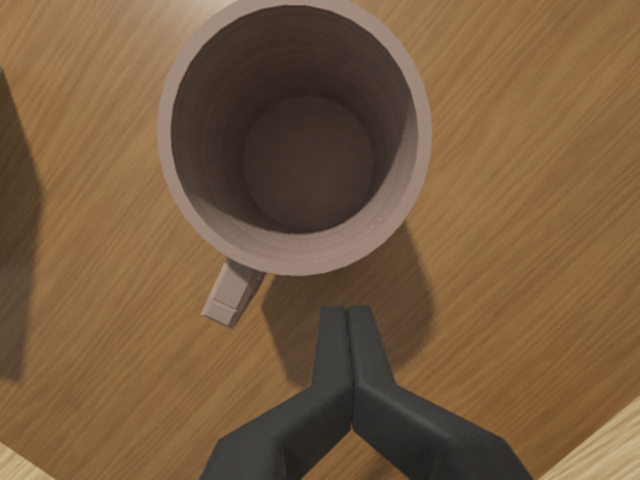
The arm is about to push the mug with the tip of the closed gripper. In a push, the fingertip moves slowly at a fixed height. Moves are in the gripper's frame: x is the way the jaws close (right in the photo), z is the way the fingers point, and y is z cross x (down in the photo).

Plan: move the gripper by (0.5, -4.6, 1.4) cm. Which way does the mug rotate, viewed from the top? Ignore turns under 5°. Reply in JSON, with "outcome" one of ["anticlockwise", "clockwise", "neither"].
{"outcome": "anticlockwise"}
